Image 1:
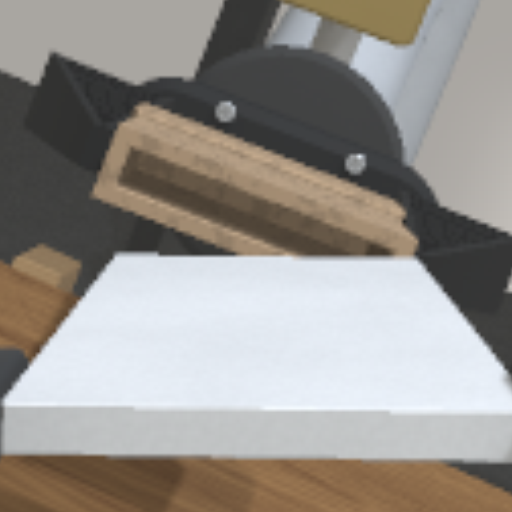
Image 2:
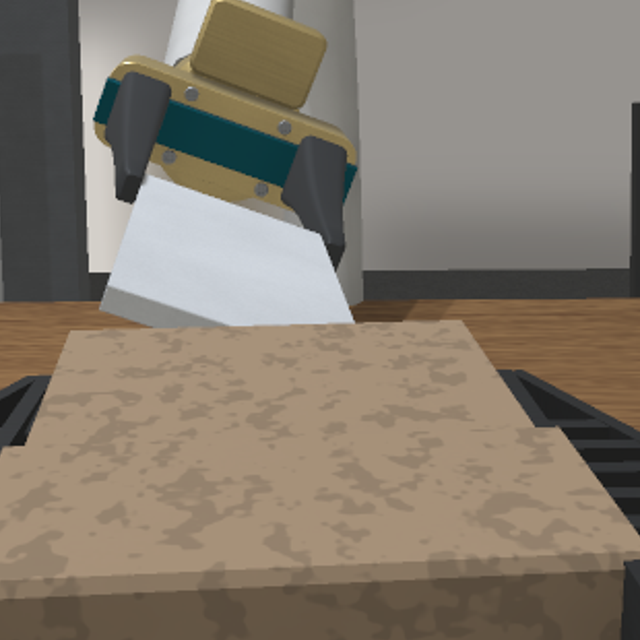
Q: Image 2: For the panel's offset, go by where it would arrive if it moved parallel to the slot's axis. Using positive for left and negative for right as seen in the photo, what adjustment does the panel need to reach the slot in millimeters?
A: -4 mm

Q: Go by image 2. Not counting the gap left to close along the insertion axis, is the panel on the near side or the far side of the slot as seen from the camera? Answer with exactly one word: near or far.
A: far
